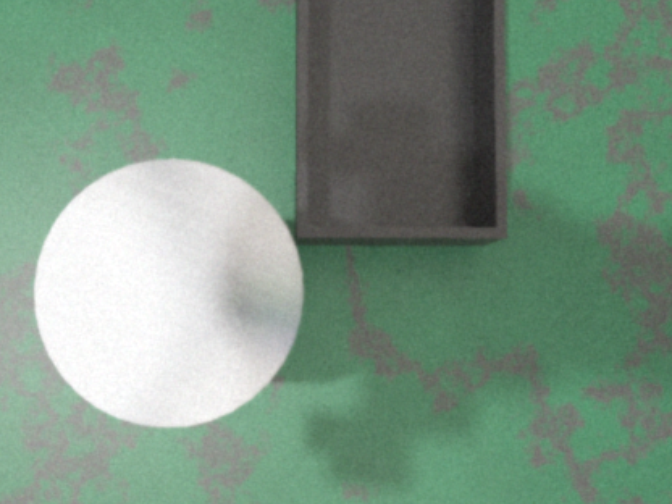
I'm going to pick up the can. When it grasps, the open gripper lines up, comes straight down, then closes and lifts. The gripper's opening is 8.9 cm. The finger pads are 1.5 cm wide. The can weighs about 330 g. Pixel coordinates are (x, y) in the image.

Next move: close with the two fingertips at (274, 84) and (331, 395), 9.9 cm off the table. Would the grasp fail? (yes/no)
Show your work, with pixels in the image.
Way in: clear.
The fingers overlap it by 2.3 cm from their tips.
They only catch its edge, so the first finger pushes it aside.
Answer: yes
